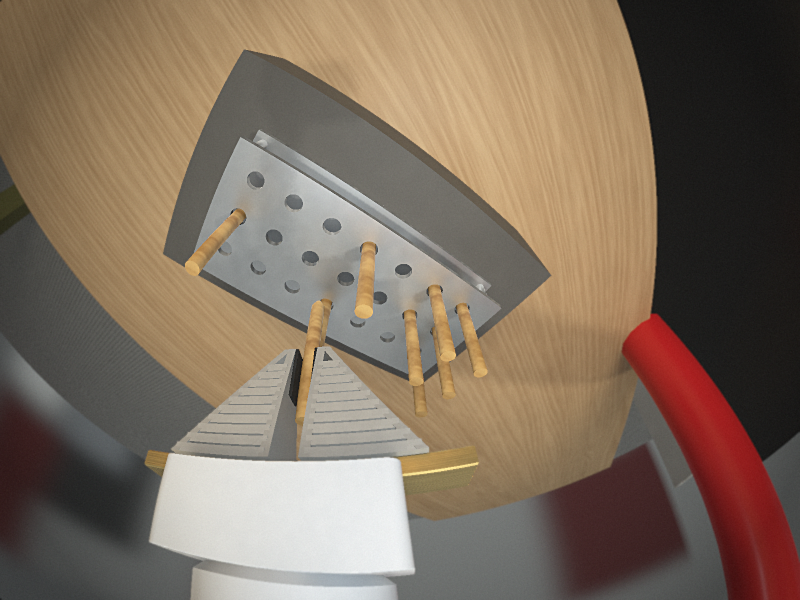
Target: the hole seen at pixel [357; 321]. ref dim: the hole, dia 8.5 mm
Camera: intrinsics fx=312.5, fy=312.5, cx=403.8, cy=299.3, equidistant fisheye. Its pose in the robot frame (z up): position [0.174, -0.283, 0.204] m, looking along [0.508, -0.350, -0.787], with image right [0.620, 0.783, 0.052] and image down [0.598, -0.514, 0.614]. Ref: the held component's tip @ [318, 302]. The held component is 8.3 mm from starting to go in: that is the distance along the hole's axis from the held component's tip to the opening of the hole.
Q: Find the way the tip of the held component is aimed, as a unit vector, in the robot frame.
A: [-0.04, -0.05, -1.00]
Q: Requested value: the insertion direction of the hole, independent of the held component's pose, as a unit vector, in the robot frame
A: [0.00, 0.00, -1.00]
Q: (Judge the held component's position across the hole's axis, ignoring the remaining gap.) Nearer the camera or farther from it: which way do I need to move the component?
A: Farther from it.
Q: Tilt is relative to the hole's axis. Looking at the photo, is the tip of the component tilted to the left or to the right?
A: To the left.
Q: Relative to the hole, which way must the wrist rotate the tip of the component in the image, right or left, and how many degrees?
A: Right, 3 degrees
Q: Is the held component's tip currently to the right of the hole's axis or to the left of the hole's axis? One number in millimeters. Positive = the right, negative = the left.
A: -21.6
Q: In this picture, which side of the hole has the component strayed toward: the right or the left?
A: It has strayed toward the left.
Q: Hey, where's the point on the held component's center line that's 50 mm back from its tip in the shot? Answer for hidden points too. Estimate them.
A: [307, 385]
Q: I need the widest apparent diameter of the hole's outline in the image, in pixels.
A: 15 px
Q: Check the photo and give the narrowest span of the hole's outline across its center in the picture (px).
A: 11 px
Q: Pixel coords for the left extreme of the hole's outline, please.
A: [350, 320]
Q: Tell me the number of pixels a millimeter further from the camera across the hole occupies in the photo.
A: 1.4
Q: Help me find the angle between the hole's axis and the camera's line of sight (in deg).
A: 42°
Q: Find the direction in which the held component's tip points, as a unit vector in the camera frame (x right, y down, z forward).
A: [-0.11, -0.61, 0.78]
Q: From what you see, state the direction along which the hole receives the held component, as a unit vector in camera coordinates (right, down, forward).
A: [-0.05, -0.61, 0.79]
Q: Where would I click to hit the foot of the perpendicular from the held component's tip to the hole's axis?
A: [356, 332]
